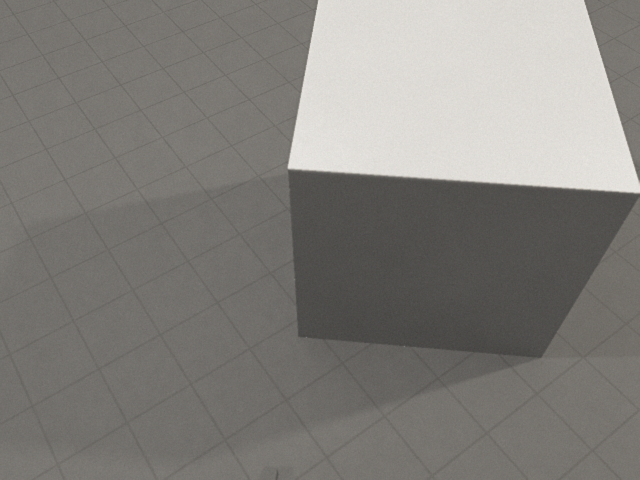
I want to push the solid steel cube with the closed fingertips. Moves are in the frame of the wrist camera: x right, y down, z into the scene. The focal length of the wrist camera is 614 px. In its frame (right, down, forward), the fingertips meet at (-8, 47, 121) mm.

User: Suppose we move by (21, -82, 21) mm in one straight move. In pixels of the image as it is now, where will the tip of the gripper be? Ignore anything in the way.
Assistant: (375, 89)

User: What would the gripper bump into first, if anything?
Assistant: The solid steel cube
